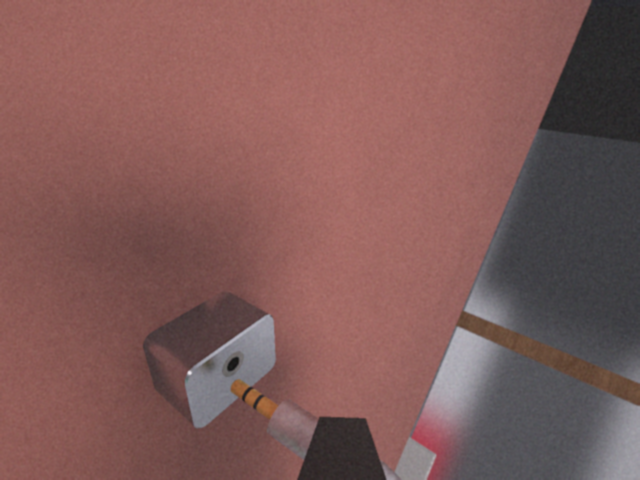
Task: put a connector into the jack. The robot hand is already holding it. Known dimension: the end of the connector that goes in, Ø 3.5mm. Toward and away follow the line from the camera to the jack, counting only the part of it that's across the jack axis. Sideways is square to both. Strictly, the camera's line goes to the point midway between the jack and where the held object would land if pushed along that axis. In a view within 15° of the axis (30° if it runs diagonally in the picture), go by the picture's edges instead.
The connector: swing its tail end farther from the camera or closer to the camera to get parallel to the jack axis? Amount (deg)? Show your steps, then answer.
Tip at (234, 384)
20 mm back along its center line: (300, 431)
If it were straight, that would be at (296, 432)
The difference has a component of 3.6 px farther from the camera
At about 1.78 px/mm, that's 3.6 / 1.78 = 2.0 mm
Its tail end leans asin(2.0 / 20) = 6° that way, so its tip points closer to the camera
Answer: closer, 6 degrees
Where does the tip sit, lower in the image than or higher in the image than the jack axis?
lower
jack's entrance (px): (233, 364)
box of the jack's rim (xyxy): [226, 356, 239, 371]
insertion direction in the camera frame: [-0.79, -0.31, 0.53]
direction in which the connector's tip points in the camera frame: [-0.83, -0.34, 0.44]
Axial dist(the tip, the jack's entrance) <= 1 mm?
no
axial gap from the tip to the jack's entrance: 4.4 mm
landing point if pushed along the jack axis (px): (222, 375)
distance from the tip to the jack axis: 3.7 mm
